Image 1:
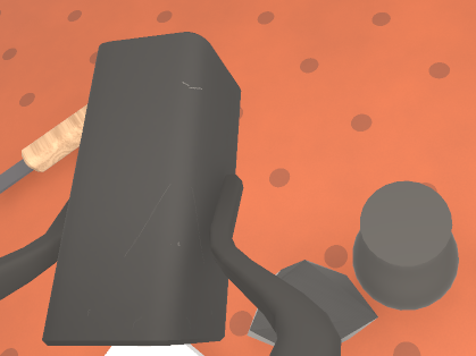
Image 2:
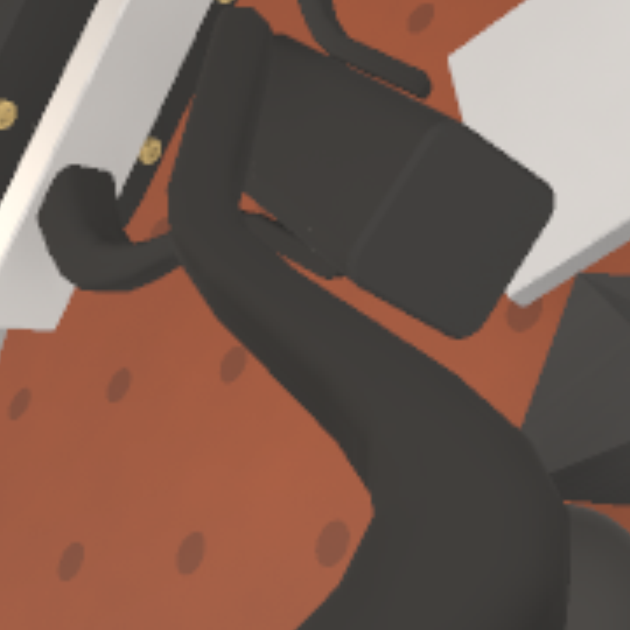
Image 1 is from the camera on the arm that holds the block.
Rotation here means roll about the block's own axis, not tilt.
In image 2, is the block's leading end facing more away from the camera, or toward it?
Toward

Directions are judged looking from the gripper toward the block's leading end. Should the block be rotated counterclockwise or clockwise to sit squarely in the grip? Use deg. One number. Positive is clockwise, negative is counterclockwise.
9

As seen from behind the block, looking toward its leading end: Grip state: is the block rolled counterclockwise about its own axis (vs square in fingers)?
Yes
